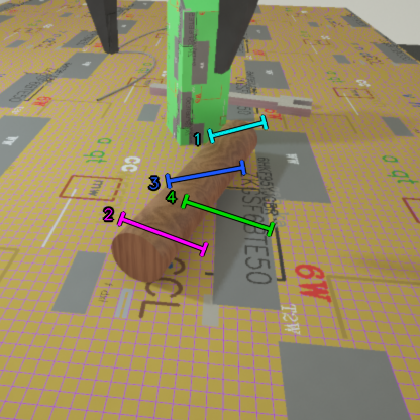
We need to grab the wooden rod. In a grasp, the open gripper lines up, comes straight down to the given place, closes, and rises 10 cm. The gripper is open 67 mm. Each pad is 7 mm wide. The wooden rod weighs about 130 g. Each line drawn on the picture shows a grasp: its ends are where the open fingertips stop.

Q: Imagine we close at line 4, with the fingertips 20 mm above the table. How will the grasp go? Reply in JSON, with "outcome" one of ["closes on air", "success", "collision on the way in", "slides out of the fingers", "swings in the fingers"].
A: {"outcome": "collision on the way in"}
